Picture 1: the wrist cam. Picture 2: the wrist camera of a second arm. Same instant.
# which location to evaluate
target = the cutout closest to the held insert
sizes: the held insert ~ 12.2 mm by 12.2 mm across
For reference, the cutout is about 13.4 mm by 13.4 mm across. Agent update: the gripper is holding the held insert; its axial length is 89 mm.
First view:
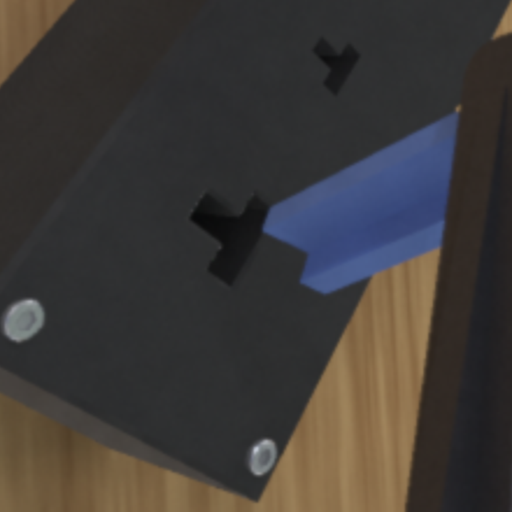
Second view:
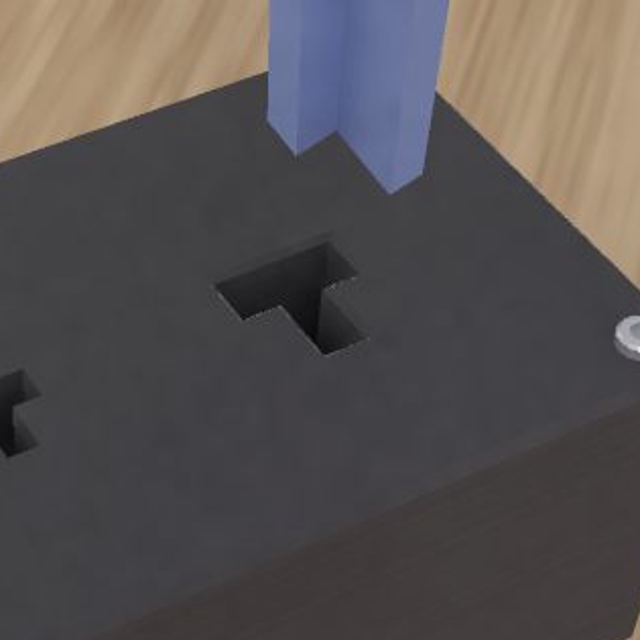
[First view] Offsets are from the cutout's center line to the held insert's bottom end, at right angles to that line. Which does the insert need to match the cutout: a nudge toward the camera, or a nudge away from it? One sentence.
It needs a nudge away from the camera.
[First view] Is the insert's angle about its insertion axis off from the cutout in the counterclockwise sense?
Yes.
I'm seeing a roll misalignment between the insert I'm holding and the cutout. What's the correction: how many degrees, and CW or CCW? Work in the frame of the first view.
5° CW
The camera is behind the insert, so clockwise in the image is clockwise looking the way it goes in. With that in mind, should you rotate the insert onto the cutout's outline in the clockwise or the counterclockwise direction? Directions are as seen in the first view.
Rotate it in the clockwise direction.
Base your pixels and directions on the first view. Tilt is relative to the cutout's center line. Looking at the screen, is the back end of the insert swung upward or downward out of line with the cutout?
upward
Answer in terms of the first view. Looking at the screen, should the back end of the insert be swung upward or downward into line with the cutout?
downward
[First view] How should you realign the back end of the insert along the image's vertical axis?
Tilt it down
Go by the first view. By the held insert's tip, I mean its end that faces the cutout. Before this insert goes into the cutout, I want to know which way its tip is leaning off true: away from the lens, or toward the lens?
Away from the lens
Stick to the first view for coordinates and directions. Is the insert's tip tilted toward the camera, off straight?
No.
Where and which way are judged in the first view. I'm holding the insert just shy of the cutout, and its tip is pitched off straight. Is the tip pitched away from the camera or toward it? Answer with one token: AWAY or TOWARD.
AWAY
